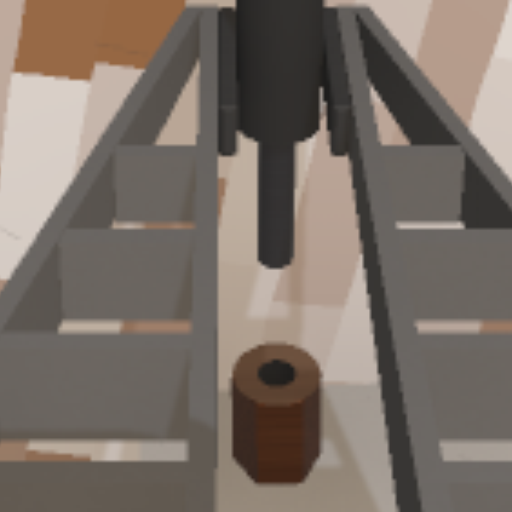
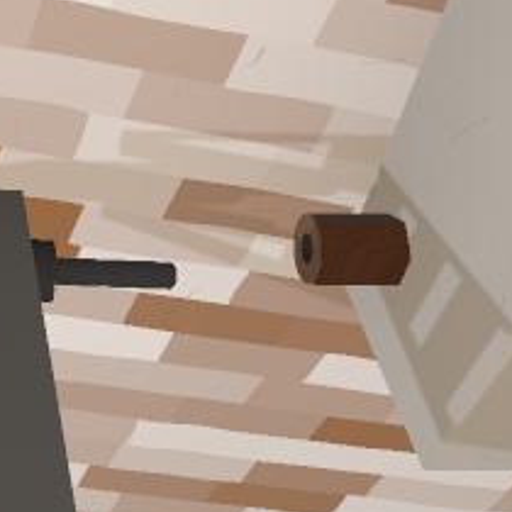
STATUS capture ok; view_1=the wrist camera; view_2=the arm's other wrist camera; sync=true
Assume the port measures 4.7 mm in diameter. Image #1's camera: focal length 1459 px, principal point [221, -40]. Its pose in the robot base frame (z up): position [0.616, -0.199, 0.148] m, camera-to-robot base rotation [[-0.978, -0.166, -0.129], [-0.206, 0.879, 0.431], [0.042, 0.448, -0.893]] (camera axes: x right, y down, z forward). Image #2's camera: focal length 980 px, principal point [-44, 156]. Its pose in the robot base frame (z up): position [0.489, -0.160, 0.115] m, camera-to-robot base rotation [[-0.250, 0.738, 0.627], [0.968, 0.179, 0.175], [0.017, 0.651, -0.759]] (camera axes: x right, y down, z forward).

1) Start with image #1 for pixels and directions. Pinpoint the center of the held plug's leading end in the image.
[275, 261]
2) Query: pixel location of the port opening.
[276, 373]
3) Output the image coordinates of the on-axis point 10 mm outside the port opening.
[276, 308]
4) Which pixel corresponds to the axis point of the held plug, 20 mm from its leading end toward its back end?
[278, 105]
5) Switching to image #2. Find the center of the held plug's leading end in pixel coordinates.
[174, 275]
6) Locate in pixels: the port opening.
[306, 248]
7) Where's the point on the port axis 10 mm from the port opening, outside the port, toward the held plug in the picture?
[241, 248]
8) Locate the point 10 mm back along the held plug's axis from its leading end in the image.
[106, 273]
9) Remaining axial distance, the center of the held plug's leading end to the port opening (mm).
21.0 mm
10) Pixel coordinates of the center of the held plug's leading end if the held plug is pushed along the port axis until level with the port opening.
[316, 276]
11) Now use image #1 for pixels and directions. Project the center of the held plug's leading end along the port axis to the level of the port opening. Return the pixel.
[275, 404]
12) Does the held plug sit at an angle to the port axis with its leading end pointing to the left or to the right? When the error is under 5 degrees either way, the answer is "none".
none
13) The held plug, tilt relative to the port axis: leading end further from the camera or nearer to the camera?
Nearer
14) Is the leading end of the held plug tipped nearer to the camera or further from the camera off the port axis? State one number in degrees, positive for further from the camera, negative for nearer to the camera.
-2
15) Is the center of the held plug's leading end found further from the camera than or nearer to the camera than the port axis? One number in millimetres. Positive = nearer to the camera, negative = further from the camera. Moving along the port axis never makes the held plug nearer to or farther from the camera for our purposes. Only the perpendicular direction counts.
5.2
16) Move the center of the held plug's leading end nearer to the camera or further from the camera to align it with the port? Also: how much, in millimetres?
5.2 mm further
